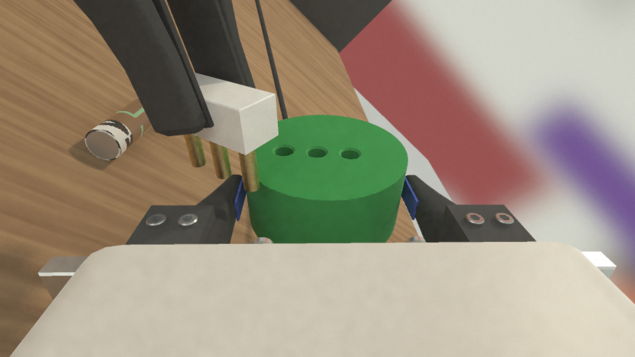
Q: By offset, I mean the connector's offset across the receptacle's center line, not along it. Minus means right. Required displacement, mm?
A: -31.5 mm
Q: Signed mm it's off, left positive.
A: 31.5 mm
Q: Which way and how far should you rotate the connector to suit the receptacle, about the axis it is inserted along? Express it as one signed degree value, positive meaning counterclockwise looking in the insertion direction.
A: +31°
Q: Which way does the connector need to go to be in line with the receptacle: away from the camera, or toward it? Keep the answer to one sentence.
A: It needs to go away from the camera.
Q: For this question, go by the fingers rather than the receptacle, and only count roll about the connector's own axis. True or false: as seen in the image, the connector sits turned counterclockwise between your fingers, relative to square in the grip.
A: False
